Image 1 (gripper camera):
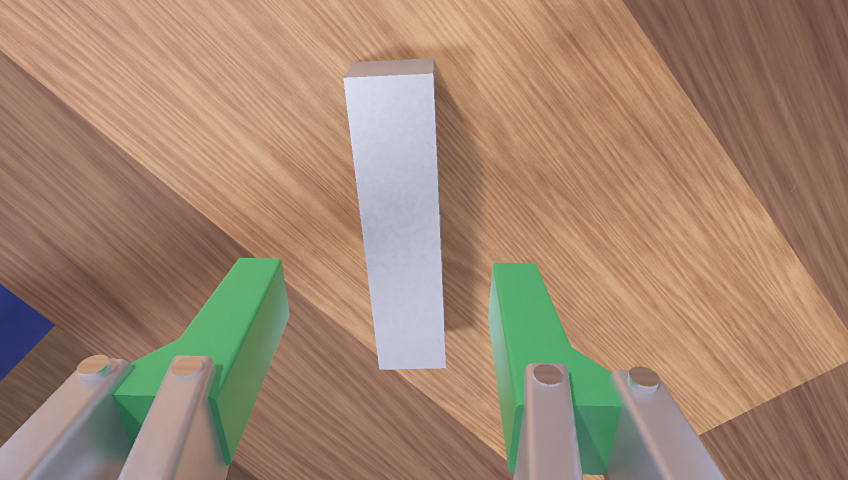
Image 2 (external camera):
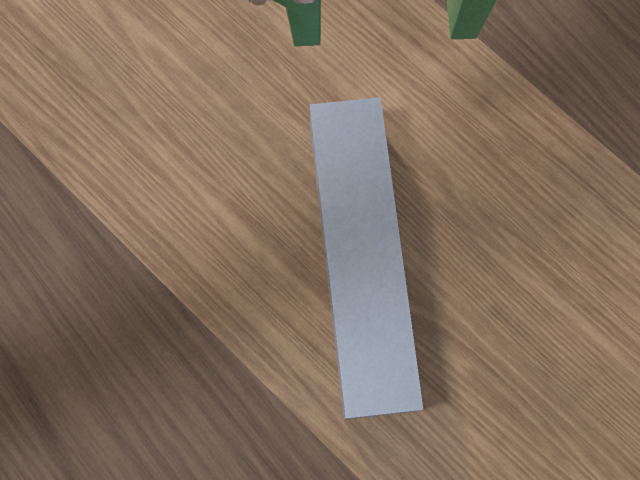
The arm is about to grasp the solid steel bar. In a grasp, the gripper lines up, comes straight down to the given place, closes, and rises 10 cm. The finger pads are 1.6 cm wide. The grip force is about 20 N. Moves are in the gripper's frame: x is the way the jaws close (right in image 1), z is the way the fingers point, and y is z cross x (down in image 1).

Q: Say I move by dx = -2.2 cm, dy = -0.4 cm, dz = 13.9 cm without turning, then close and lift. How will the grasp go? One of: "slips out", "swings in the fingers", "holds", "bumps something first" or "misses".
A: bumps something first

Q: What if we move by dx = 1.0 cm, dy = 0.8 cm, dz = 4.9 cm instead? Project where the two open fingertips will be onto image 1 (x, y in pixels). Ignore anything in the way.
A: (359, 221) and (508, 224)

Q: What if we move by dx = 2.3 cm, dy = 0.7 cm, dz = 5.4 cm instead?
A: (398, 212) and (544, 215)

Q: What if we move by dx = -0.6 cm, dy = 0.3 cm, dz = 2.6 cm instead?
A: (288, 244) and (459, 247)
